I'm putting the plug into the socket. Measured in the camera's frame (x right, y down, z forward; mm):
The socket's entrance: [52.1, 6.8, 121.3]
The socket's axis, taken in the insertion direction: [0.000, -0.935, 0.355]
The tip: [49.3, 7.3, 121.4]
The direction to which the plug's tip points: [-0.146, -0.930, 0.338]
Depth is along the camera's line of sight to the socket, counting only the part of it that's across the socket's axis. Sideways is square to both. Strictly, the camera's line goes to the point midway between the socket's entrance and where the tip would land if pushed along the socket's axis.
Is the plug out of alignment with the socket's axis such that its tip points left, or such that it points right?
Left
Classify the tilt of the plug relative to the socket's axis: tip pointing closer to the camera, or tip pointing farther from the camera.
Closer
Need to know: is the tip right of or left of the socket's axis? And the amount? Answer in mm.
Left, 2.7 mm
